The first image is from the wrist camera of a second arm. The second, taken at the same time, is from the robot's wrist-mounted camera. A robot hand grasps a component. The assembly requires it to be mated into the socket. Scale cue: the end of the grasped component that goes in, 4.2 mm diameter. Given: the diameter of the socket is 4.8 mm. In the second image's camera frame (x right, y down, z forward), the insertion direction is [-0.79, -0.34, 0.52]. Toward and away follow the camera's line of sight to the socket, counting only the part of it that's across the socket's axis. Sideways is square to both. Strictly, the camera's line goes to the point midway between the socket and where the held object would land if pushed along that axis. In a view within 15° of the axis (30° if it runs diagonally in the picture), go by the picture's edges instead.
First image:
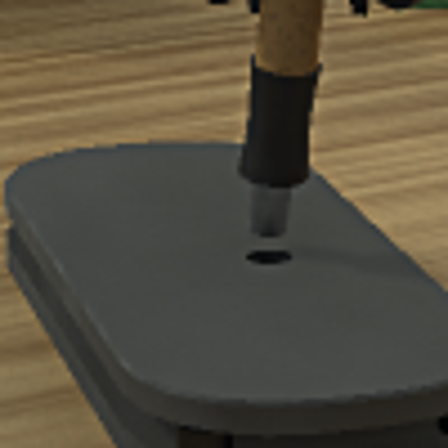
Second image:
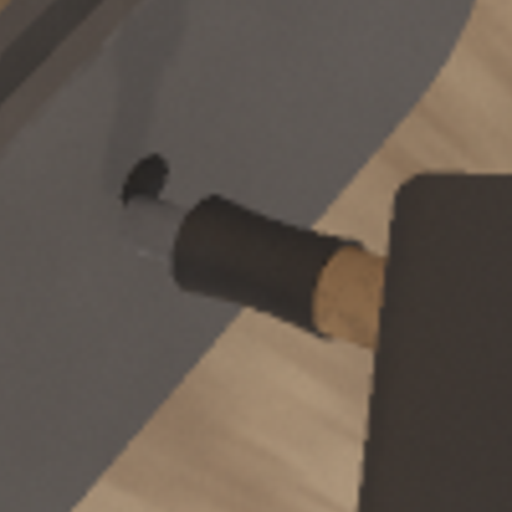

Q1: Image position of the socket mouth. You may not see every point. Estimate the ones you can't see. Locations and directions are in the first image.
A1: (269, 256)
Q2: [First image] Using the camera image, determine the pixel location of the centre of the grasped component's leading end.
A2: (266, 229)
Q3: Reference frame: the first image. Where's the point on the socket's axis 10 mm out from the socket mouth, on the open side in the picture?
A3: (269, 163)
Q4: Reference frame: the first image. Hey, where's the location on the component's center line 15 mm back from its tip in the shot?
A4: (282, 96)
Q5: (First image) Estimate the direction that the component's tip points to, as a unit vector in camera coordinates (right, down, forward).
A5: [-0.12, 0.91, 0.40]
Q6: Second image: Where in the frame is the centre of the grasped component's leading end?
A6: (134, 220)
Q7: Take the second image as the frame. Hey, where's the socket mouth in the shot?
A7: (145, 183)
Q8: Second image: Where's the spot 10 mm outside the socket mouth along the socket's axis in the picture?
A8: (241, 239)
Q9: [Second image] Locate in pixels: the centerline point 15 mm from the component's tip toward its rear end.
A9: (299, 276)
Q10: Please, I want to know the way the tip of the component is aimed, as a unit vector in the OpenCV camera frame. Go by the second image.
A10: [-0.85, -0.19, 0.49]
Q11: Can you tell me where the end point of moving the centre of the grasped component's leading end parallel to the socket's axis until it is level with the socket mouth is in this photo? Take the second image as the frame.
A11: (115, 209)
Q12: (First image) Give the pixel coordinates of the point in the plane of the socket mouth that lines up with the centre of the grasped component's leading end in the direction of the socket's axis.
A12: (266, 247)
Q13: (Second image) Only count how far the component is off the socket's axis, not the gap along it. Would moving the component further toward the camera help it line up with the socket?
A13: No
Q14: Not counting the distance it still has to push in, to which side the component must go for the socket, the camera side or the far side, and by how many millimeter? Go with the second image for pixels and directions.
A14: To the far side, 1 mm.
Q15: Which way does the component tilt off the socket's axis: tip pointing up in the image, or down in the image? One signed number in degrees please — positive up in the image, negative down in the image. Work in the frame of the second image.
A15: -10
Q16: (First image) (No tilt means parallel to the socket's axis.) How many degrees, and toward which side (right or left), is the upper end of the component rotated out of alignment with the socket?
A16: 6° to the right
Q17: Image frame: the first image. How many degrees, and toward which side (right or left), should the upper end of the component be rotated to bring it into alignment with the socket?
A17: 6° to the left
